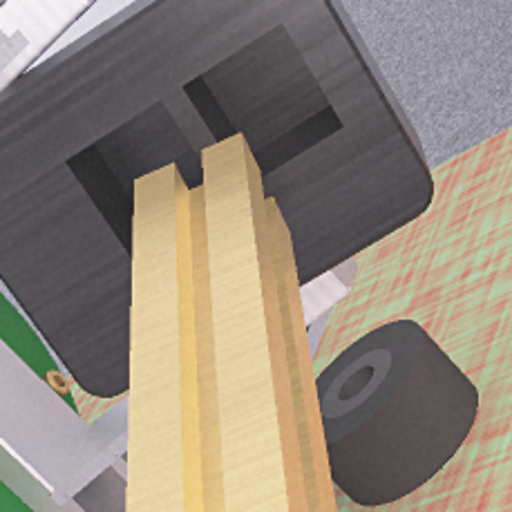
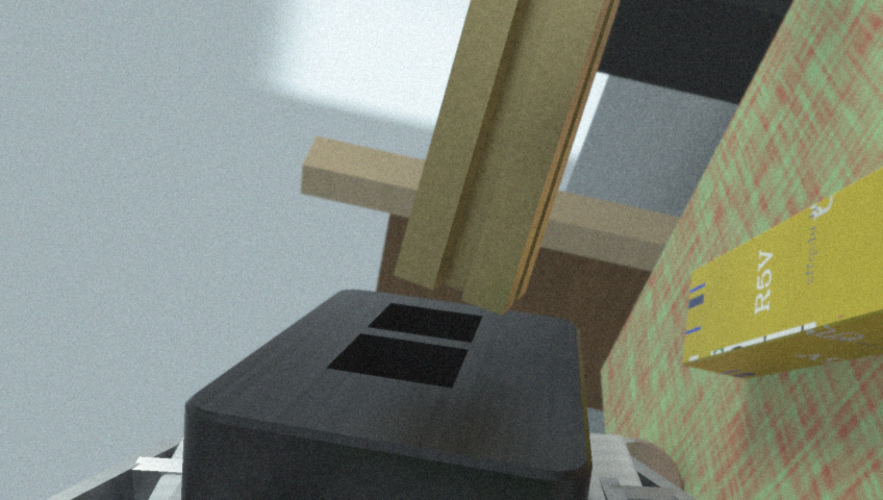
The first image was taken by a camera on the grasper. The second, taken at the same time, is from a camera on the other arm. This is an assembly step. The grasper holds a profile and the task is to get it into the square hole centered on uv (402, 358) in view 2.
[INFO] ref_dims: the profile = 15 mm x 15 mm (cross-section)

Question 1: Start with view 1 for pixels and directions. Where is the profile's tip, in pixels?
(213, 206)
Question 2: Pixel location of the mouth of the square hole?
(146, 180)
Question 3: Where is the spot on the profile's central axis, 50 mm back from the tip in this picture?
(228, 405)
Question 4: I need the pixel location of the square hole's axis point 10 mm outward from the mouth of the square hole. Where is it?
(138, 199)
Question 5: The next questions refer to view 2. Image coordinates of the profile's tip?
(462, 284)
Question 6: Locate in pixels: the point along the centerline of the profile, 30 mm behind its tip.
(529, 64)
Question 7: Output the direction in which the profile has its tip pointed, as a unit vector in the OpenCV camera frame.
[-0.27, 0.94, 0.22]
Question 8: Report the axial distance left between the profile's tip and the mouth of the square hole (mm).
9.1 mm
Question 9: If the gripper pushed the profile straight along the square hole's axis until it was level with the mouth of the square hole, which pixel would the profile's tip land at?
(455, 348)
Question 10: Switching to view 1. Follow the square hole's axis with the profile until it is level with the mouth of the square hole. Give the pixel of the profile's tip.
(217, 189)
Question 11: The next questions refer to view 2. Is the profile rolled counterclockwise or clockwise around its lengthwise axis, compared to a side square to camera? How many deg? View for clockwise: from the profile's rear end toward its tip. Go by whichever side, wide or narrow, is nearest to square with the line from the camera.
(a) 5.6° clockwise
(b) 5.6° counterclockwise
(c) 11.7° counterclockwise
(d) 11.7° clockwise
d
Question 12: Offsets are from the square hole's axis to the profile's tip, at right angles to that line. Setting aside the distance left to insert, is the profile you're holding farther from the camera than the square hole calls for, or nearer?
Farther
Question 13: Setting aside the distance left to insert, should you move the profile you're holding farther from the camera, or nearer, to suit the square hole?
Nearer
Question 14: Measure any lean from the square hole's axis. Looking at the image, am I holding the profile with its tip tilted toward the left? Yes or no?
Yes
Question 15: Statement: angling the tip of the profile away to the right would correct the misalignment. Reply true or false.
true
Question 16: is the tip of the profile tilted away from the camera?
yes
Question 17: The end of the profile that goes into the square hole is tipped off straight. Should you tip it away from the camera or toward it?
toward
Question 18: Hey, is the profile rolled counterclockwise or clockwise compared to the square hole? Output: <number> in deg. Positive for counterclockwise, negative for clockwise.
-7.9
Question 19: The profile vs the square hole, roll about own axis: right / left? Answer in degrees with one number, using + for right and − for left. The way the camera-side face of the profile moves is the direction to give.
-7.9
